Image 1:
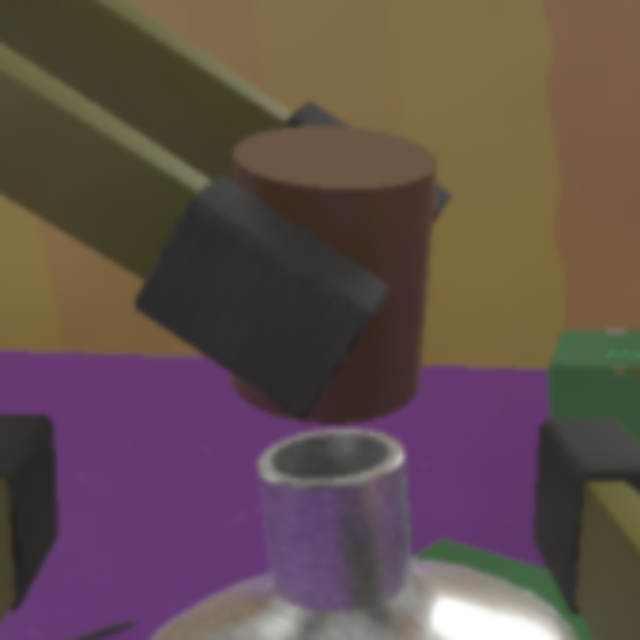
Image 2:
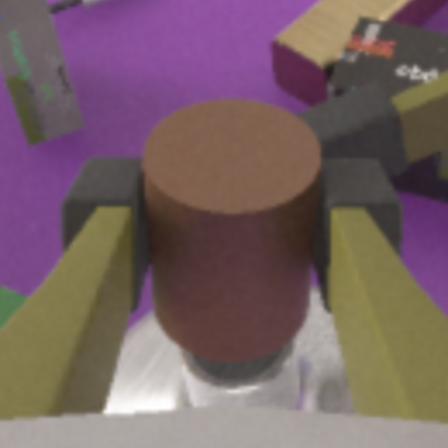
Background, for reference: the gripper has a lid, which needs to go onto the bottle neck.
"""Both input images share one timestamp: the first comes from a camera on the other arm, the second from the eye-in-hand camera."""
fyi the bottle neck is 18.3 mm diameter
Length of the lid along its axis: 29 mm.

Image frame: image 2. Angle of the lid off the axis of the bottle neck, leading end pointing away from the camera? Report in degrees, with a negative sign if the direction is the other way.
-9
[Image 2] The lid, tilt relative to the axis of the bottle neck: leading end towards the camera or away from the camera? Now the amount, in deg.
towards, 9°
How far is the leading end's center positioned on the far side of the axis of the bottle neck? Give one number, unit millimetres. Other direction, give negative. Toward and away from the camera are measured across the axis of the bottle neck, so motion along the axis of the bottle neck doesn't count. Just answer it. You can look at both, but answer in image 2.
0.3
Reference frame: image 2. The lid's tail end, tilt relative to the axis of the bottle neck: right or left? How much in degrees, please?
right, 7°
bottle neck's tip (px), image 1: (330, 455)
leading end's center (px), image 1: (324, 379)
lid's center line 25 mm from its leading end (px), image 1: (334, 184)
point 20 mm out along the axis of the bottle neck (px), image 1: (314, 301)
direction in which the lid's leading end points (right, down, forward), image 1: [-0.03, 0.88, 0.46]
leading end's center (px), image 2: (231, 300)
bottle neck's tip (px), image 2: (236, 337)
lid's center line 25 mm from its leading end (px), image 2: (231, 172)
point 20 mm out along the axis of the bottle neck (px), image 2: (223, 264)
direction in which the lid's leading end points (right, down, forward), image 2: [0.00, 0.78, 0.63]
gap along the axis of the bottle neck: 10.1 mm
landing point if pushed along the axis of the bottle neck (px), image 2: (236, 335)
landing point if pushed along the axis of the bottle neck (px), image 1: (332, 456)
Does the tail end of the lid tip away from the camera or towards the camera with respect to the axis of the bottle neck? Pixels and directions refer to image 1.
towards
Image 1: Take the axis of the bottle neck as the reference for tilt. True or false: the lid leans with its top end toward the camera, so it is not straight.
True
